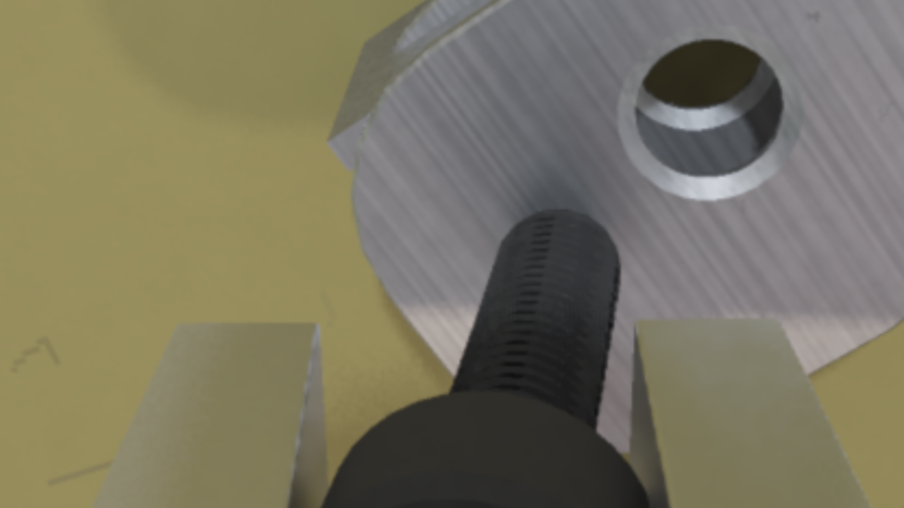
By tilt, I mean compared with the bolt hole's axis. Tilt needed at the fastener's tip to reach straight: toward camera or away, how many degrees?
Toward, 3°

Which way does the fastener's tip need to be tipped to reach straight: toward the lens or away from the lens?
Toward the lens, by 3°.

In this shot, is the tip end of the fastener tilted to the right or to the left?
It's tilted to the right.

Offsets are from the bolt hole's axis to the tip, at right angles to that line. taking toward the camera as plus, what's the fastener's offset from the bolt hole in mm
-10 mm

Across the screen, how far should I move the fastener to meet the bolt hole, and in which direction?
13 mm to the right
